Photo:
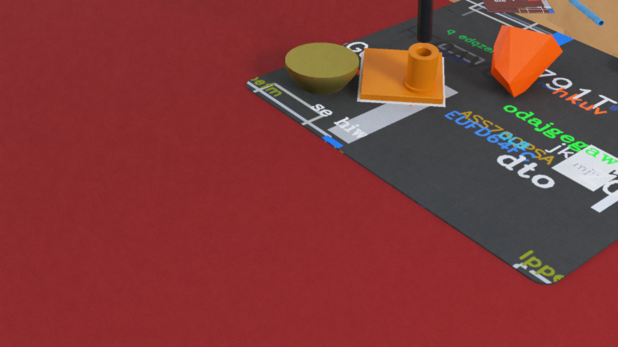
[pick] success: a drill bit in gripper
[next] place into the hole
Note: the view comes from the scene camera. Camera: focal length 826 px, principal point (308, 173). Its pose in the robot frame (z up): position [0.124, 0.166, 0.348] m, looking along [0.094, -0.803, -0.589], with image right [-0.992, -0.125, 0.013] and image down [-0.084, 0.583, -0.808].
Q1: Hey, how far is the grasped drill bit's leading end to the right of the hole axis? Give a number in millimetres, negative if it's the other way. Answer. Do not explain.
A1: -1
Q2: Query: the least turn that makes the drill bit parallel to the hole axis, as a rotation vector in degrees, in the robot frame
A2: [8, -3, 0]
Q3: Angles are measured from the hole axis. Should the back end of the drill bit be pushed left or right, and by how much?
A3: Right, 3°
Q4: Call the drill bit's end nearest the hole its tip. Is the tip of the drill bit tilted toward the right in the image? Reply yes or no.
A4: yes
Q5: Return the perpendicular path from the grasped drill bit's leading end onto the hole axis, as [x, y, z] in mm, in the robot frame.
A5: [-0.7, 0.5, -0.1]
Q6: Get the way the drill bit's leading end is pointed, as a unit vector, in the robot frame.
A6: [-0.06, -0.26, -0.96]
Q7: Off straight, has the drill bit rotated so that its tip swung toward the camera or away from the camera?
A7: Away from the camera
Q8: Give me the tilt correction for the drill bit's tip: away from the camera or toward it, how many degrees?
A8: Toward the camera, 8°
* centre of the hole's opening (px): (423, 51)
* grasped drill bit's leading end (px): (424, 39)
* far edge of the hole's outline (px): (424, 47)
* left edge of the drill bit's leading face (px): (418, 38)
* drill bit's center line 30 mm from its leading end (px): (425, 10)
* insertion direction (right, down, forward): [0.00, 0.73, 0.68]
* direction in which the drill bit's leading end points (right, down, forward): [0.08, 0.63, 0.77]
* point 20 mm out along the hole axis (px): (426, 30)
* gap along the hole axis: 11 mm
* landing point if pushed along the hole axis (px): (422, 50)
